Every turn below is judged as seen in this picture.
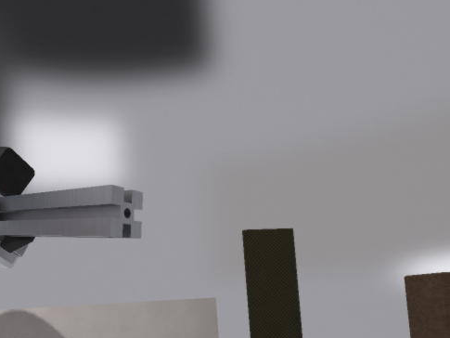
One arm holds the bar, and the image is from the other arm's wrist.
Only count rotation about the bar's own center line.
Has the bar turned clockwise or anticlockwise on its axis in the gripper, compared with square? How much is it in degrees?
anticlockwise, 31°
